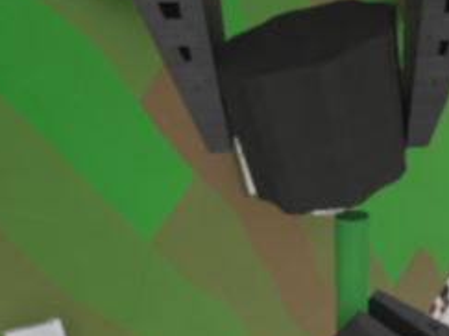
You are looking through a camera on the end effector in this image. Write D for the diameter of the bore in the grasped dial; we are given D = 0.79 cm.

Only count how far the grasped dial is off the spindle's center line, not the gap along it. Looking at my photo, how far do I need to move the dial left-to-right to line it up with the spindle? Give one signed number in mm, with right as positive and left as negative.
+4.1 mm
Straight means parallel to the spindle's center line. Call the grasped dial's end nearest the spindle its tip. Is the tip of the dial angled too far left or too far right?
Too far right
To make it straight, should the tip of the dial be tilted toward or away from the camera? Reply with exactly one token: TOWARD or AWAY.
TOWARD
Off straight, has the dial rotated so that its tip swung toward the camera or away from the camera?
Away from the camera
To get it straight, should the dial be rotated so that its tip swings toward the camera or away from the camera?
Toward the camera
